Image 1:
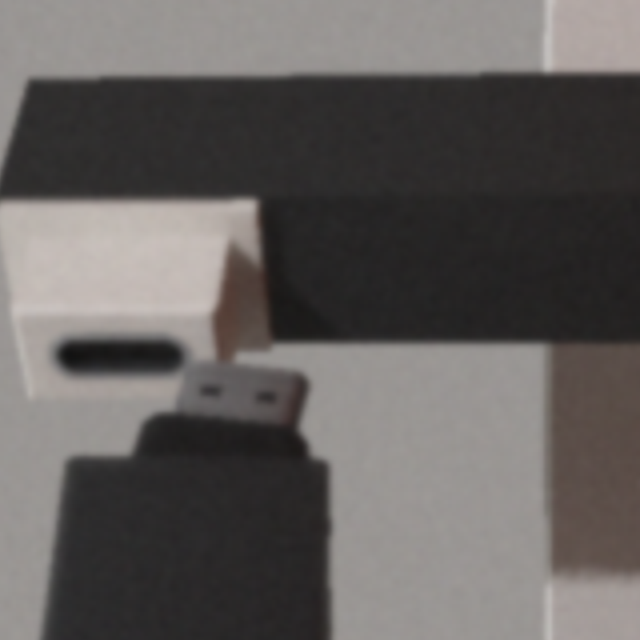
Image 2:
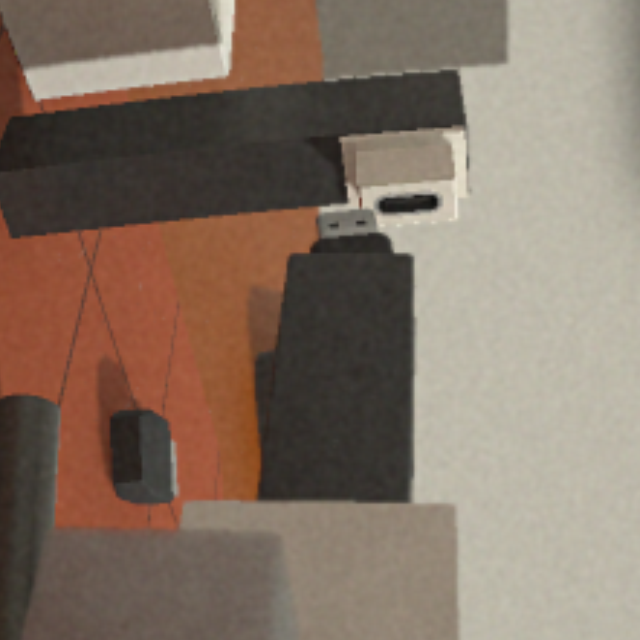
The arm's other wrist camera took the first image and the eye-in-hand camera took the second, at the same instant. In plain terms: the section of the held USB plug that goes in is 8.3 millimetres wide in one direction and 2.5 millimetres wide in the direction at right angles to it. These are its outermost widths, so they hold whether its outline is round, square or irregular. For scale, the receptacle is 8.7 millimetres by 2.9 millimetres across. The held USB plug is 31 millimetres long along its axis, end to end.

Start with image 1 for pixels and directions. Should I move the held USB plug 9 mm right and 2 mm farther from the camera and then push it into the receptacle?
No. That move goes the wrong way. Swing the held USB plug's rear end 5° right, pivoting on its tip. Twist it 4° counterclockwise, as seen from its rear end. Move the held USB plug 9 mm left and 2 mm farther from the camera. Then slide it straight in.
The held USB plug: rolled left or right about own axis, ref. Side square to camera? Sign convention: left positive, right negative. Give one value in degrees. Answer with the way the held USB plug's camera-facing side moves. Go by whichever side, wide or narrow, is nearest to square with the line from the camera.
+15
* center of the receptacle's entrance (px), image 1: (120, 356)
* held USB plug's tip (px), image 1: (249, 377)
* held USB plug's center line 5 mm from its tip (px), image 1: (234, 425)
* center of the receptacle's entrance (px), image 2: (408, 203)
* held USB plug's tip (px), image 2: (345, 216)
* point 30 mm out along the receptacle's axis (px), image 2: (419, 357)
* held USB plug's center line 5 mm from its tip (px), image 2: (349, 239)
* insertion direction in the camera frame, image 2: [-0.08, -0.71, 0.70]
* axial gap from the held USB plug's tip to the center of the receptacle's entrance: 2 mm
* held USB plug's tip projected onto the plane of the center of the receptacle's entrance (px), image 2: (345, 208)
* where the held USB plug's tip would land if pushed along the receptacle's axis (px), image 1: (251, 359)
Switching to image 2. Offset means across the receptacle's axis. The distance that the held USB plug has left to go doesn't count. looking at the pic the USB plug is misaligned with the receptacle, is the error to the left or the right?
to the left
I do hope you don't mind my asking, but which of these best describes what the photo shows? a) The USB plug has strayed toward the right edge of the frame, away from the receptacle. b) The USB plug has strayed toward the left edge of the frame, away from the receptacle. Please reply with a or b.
b
